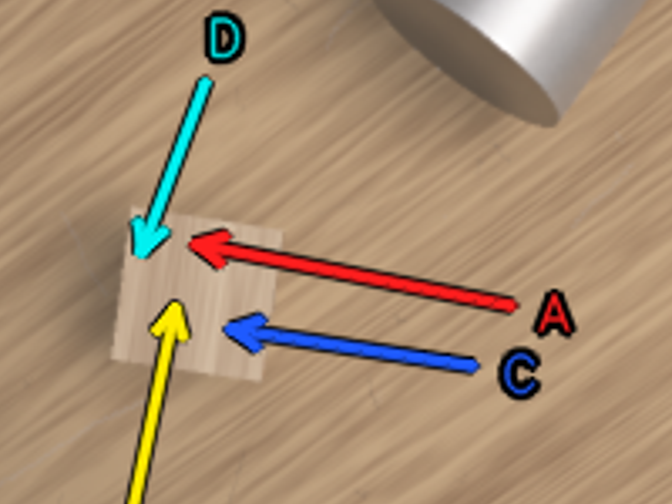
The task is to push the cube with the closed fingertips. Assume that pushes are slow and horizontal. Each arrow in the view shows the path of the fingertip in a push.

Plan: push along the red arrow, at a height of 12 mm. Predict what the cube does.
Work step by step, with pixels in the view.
The push goes from (511, 305) to (196, 244).
In the view, it goes mostly left.
The center of mass is at (201, 296).
The push's line passes above the center of mass.
Pushing left, above the center of mass, turns it counterclockwise.
Answer: It slides, and turns counterclockwise by about 25° (seen from above).
